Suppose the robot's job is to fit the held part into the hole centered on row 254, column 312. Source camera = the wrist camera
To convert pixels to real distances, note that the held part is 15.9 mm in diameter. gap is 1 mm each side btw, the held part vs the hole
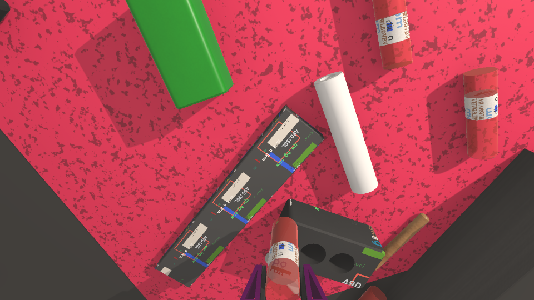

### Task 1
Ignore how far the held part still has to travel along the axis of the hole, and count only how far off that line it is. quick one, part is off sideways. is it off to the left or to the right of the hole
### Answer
to the left
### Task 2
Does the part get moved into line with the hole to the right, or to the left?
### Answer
right
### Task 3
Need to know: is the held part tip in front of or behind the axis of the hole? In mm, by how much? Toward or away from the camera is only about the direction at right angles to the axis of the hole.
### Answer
In front, 27 mm
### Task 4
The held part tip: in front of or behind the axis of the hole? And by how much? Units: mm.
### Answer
In front, 27 mm
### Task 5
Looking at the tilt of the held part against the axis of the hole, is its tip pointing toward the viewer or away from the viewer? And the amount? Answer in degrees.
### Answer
Away, 6 degrees
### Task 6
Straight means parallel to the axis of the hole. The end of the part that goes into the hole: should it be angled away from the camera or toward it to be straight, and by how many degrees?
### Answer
Toward the camera, 6°
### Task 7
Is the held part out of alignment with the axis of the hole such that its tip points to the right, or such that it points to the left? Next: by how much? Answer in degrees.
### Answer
Right, 2 degrees
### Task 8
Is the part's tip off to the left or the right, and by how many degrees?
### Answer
The right, 2°
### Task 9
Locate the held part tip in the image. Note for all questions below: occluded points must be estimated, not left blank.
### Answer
(284, 227)
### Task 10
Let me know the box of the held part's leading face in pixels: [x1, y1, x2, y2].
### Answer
[273, 217, 296, 236]
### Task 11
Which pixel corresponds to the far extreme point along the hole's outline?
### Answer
(313, 264)
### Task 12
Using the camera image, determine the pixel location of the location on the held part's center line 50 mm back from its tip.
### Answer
(282, 285)
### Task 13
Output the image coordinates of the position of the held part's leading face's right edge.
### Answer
(296, 226)
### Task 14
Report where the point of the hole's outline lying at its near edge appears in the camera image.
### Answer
(311, 243)
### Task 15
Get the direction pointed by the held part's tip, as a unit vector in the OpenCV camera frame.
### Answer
[0.07, -0.27, 0.96]
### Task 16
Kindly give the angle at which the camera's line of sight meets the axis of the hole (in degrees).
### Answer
42 degrees
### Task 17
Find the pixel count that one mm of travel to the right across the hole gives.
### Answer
1.5
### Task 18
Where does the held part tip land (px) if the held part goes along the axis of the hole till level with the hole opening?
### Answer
(284, 223)
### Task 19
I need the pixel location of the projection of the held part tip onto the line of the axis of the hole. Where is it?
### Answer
(313, 258)
